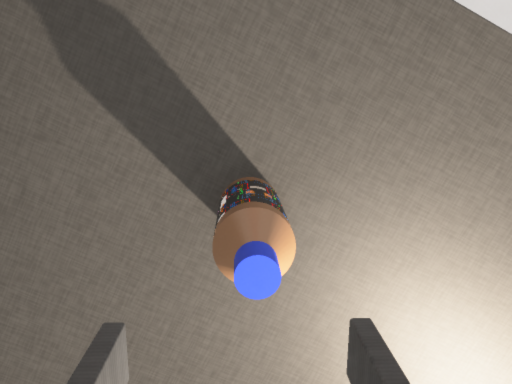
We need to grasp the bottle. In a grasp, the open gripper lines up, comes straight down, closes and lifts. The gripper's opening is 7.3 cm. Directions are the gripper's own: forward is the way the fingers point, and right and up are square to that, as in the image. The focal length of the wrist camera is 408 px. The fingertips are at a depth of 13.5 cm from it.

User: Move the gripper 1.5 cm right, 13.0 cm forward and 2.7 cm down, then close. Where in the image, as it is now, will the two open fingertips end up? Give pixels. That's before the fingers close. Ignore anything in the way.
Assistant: [206, 269] and [317, 267]

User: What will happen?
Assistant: It's held firmly, and lifts cleanly.

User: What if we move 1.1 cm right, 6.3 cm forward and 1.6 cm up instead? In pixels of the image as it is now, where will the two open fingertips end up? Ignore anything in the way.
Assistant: [184, 239] and [337, 238]

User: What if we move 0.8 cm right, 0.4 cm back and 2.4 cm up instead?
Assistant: [146, 286] and [380, 283]
